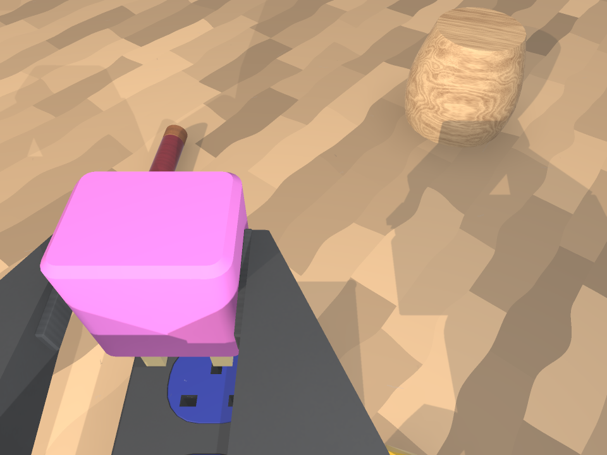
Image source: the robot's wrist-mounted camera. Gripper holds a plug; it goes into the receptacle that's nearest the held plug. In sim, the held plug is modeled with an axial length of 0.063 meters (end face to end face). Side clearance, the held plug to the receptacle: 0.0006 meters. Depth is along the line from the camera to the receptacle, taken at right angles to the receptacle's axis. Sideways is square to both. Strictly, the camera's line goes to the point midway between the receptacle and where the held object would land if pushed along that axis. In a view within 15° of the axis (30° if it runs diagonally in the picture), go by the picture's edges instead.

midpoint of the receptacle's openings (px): [215, 380]
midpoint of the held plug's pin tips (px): [195, 334]
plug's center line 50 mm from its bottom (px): [160, 248]
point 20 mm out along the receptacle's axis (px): [208, 363]
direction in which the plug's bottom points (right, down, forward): [0.00, 0.64, 0.77]
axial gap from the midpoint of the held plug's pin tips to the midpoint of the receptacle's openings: 64.4 mm
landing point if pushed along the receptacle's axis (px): [221, 396]
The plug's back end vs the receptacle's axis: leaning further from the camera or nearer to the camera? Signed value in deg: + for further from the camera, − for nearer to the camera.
1
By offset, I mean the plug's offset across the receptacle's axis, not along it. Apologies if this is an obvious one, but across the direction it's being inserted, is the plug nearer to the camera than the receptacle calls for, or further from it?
nearer
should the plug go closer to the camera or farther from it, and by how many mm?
farther from the camera, 8.3 mm
